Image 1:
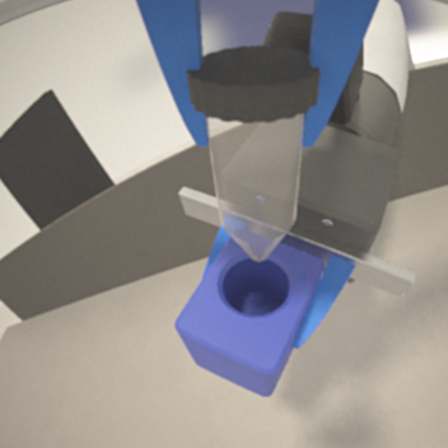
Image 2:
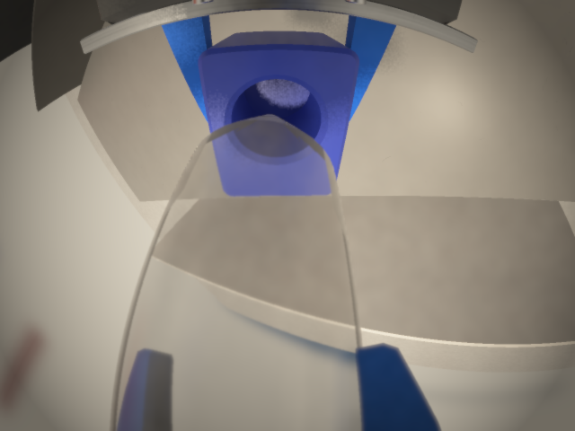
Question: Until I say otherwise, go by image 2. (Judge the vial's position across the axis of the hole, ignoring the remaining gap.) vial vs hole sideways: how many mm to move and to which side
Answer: 2 mm, right

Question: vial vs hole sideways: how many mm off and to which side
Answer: 2 mm, left

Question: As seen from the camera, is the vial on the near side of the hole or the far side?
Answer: near

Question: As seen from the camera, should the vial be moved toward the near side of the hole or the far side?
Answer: far

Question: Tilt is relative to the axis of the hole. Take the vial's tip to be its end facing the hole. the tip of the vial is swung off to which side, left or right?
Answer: right

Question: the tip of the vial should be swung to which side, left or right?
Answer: left
